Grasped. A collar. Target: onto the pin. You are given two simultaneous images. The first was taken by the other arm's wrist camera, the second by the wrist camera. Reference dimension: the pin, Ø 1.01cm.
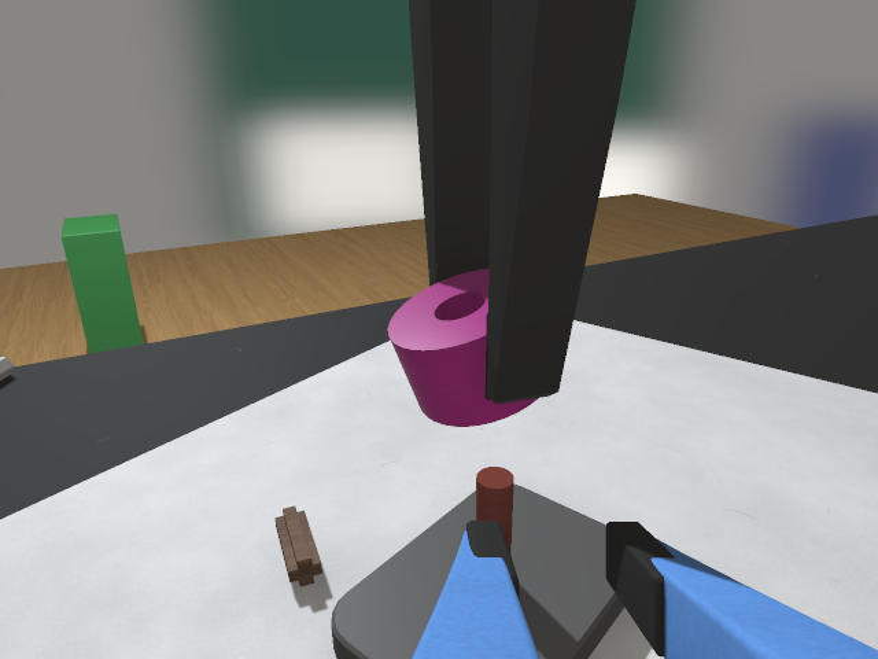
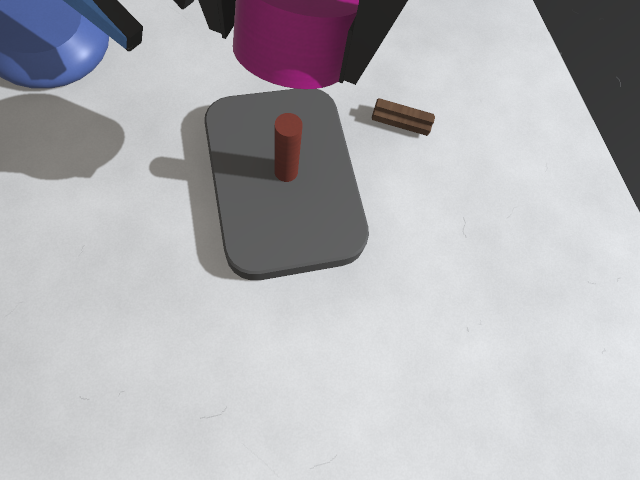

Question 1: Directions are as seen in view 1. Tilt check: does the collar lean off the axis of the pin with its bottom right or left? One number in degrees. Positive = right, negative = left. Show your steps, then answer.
Bottom at (486, 379)
20 mm back along its center line: (461, 310)
If it were straight, that would be at (488, 302)
The difference has a component of 26.3 px left
At about 4.31 px/mm, that's 26.3 / 4.31 = 6.1 mm
Its top leans asin(6.1 / 20) = 18° that way, so its bottom points right
Answer: +18

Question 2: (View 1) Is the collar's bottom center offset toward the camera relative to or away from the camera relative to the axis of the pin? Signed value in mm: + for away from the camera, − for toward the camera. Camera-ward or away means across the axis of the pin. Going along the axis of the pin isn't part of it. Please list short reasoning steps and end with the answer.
View 1: bottom at (486, 379), pin at (495, 477)
View 2: bottom at (291, 55), pin at (288, 124)
Let g be the gap along the axis, d the offset away from view 1's camera, and s the offset to the right in view 1
s ≈ -2.8 mm
In view 1 it looks 23.3 mm out along the axis: 0.82 g + 0.58 d + 0.01 s = 23.3
In view 2 it looks 20.6 mm out along the axis: 0.57 g - 0.55 d - 0.61 s = 20.6
Solving: g = 30.4 mm, d = -2.8 mm
Answer: -2.8

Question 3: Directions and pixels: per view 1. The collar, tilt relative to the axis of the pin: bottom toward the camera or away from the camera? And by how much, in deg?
away, 8°

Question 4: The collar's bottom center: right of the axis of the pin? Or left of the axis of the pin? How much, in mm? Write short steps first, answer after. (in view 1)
Bottom at (486, 379), pin at (495, 477)
Gap along the axis ≈ 30.6 mm
Pushed straight on, it lands at (484, 483)
Its miss has a component of 10.4 px left
Scale that way ≈ 3.78 px/mm
Offset = 10.4 / 3.78 = 2.8 mm
Answer: left, 2.8 mm
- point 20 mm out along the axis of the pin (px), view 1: (497, 411)
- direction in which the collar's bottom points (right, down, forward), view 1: [0.33, 0.83, 0.45]
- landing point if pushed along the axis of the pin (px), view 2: (288, 115)

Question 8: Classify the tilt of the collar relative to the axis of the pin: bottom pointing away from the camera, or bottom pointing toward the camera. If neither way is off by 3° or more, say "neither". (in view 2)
toward
